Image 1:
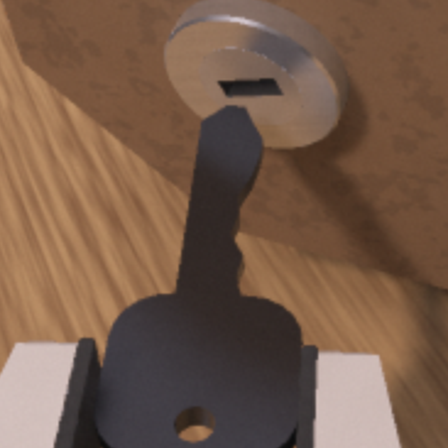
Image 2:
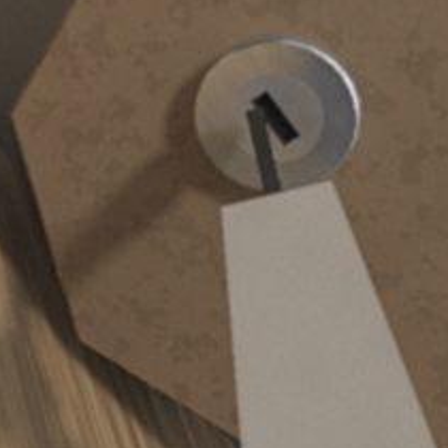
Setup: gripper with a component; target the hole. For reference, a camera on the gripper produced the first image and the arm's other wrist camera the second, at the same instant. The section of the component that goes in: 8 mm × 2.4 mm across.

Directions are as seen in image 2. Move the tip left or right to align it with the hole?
right

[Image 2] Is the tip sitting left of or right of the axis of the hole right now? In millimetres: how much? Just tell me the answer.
left, 2.6 mm

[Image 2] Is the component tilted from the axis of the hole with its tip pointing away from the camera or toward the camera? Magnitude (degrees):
toward, 12 deg

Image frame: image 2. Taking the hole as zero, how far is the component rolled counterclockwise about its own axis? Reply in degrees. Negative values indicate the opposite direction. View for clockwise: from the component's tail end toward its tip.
-23

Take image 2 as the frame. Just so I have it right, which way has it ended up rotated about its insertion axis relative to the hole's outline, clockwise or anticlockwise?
Clockwise

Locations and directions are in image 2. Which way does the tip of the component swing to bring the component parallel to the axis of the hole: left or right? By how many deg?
right, 15 deg

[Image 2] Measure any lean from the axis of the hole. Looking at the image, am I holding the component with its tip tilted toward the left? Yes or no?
Yes

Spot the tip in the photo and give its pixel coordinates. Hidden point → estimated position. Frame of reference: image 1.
(235, 112)

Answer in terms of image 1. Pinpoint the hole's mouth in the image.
(250, 87)

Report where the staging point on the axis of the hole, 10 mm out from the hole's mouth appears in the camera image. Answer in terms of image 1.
(221, 146)

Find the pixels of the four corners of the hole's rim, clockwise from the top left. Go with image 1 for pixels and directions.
(216, 80), (274, 77), (284, 94), (227, 97)

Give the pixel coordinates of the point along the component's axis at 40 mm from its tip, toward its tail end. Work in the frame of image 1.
(203, 370)

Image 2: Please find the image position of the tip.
(256, 120)

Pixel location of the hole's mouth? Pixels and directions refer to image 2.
(275, 118)

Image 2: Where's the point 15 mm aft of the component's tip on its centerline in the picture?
(270, 178)

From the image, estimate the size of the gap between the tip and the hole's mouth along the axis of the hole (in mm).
2.7 mm

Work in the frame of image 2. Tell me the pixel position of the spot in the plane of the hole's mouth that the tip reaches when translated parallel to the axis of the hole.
(258, 114)

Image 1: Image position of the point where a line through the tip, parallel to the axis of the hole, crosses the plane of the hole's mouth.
(243, 97)

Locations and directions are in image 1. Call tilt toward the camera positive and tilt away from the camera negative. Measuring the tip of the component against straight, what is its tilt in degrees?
-14°
